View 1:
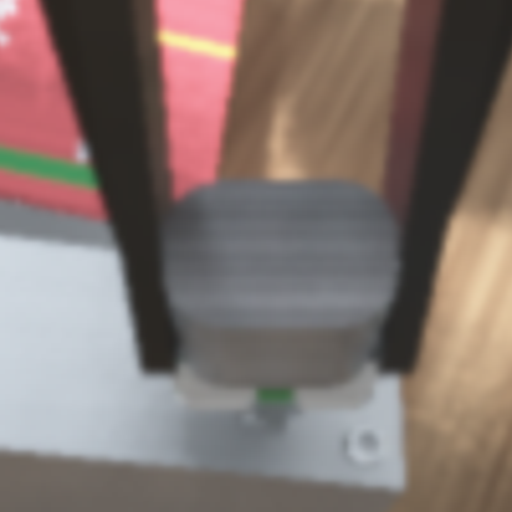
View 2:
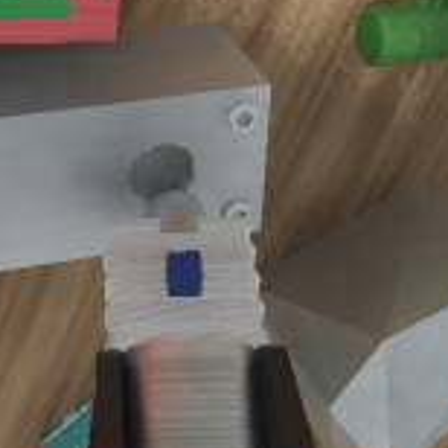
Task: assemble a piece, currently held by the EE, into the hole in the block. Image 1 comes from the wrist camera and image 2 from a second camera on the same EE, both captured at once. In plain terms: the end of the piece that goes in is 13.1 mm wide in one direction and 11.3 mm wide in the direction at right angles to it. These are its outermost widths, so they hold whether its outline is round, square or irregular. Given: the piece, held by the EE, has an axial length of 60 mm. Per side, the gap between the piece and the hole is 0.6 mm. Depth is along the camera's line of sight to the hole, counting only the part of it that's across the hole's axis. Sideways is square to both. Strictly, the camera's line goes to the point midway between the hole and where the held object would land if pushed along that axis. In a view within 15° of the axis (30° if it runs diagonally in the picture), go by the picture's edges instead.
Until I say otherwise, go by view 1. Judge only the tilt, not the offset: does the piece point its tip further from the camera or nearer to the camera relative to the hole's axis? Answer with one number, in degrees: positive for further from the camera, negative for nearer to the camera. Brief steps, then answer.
Tip at (273, 381)
50 mm back along its center line: (279, 281)
If it were straight, that would be at (381, 156)
The difference has a component of 136.2 px nearer to the camera
At about 7.78 px/mm, that's 136.2 / 7.78 = 17.5 mm
Its rear end leans asin(17.5 / 50) = 20° that way, so its tip points further from the camera
Answer: 20
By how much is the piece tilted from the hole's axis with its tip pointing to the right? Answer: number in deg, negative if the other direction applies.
5
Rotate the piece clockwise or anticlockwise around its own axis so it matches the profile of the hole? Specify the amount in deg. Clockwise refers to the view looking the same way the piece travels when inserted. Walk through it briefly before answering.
Across its tip, its midline runs from (233, 381) to (313, 381)
Matched to the hole, that would run from (234, 380) to (313, 383)
So it's rolled about 2° anticlockwise
Answer: Clockwise, 2°
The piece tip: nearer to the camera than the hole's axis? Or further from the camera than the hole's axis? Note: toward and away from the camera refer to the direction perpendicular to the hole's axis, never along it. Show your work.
View 1: tip at (273, 381), hole at (258, 368)
View 2: tip at (175, 209), hole at (162, 176)
Let g be the gap along the axis, d the offset away from view 1's camera, and s the offset to the right in view 1
s ≈ 2.6 mm
In view 1 it looks -0.7 mm out along the axis: 0.52 g + 0.85 d - 0.01 s = -0.7
In view 2 it looks 6.5 mm out along the axis: 0.58 g - 0.57 d + 0.58 s = 6.5
Solving: g = 4.9 mm, d = -3.8 mm
Answer: Nearer
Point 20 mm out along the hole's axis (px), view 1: (292, 293)
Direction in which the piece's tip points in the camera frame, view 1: [0.00, 0.21, 0.98]
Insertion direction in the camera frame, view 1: [-0.21, 0.48, 0.85]
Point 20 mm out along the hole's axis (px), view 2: (195, 237)
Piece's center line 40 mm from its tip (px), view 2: (192, 414)
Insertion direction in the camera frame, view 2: [-0.23, -0.46, 0.86]
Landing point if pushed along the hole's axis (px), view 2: (167, 195)
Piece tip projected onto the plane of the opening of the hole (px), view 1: (265, 398)
